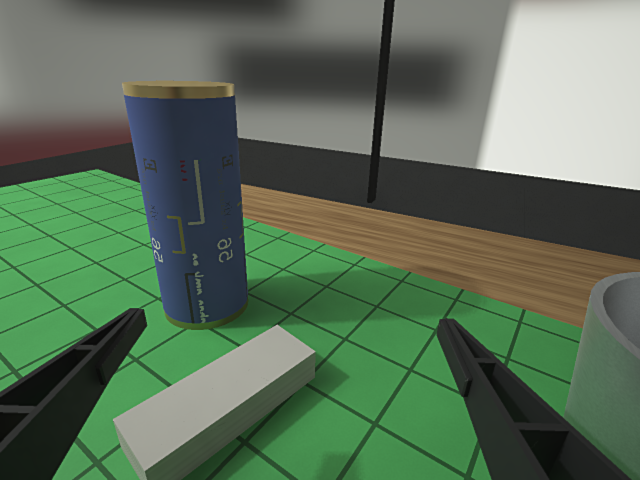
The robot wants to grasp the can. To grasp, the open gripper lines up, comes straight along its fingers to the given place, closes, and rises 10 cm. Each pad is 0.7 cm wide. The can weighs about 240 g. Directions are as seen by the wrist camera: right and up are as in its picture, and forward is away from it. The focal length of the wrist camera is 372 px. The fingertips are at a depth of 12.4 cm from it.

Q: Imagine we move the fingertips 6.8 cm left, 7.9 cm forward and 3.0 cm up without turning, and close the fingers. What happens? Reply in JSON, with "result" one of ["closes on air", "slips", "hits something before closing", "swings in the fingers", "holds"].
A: {"result": "slips"}
